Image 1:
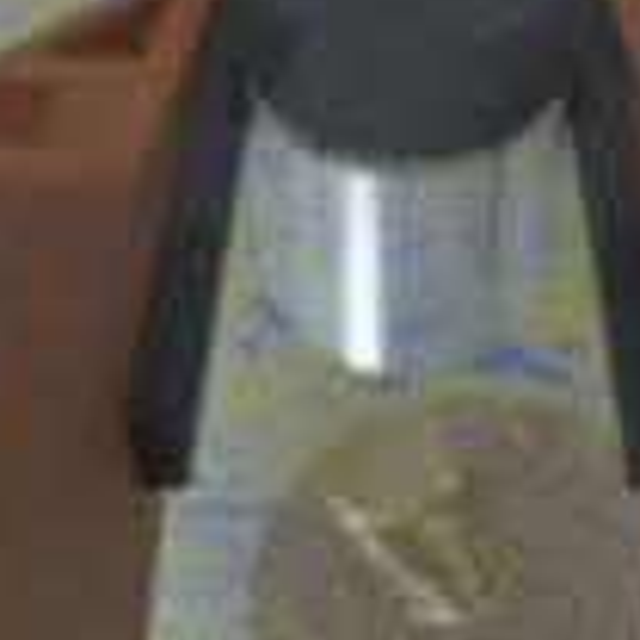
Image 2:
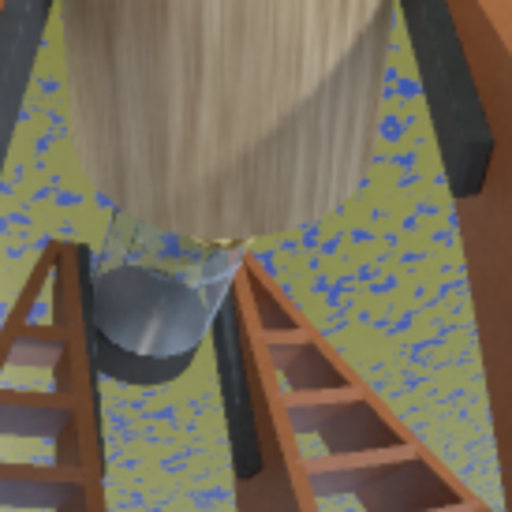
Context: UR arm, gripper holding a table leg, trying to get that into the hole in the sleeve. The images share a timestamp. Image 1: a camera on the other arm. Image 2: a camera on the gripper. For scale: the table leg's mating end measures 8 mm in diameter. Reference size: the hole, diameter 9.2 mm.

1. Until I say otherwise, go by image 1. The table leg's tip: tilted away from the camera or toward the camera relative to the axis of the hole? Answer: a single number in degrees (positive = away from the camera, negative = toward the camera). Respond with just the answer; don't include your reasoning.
1
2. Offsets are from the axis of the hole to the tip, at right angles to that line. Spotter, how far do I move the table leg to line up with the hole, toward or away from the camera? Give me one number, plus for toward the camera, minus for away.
-7 mm
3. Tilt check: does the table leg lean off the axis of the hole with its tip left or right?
left
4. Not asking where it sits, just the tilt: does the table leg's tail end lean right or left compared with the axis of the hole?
right
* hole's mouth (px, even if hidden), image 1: (408, 260)
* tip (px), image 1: (390, 462)
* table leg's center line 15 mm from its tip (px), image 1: (455, 573)
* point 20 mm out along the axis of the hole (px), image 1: (409, 447)
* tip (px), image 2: (223, 222)
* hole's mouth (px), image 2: (178, 231)
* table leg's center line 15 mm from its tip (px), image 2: (225, 119)
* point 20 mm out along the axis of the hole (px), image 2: (227, 104)
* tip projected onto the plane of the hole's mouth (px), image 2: (198, 279)
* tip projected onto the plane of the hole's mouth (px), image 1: (388, 367)
